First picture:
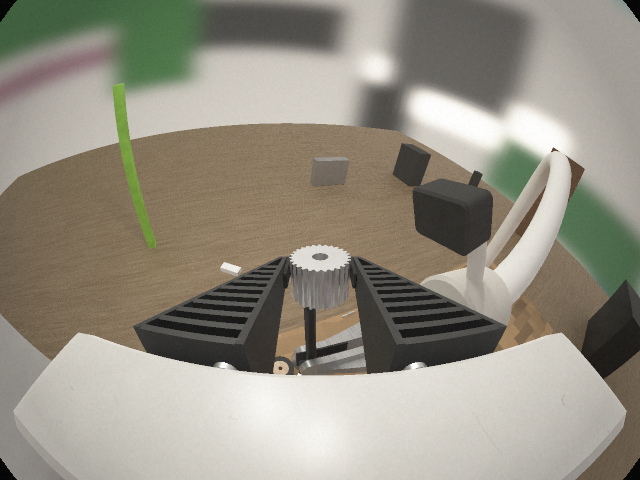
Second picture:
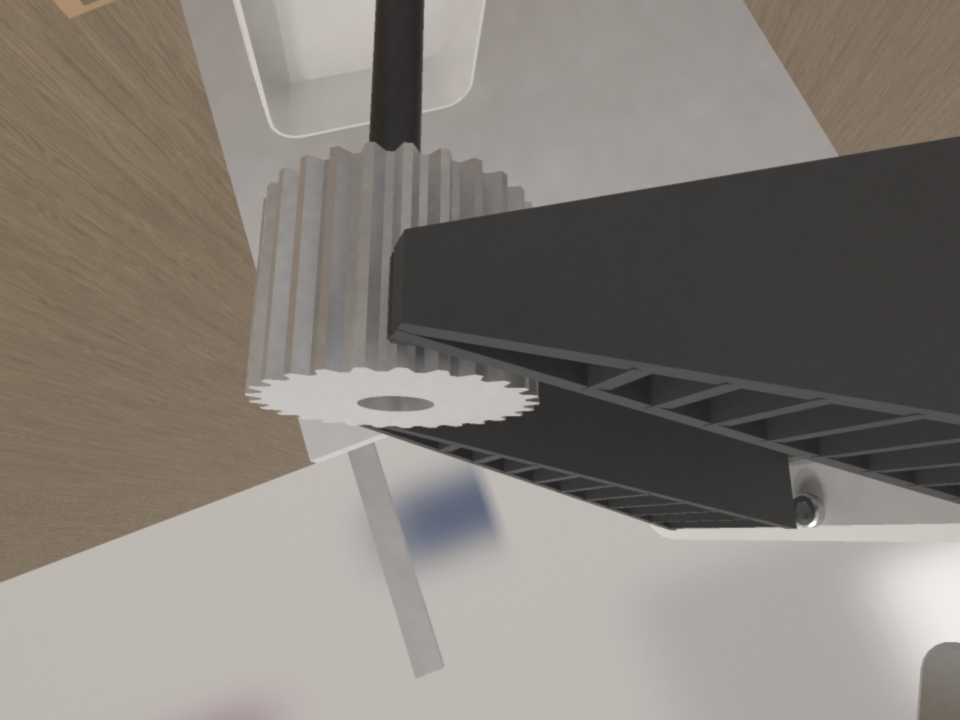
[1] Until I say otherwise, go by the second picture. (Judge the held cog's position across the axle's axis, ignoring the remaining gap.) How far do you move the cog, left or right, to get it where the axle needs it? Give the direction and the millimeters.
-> 1.0 mm left

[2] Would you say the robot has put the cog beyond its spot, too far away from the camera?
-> No

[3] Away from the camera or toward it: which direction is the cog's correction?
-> Away from the camera.

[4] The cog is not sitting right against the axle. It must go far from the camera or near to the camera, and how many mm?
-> Far from the camera, by 4.8 mm.
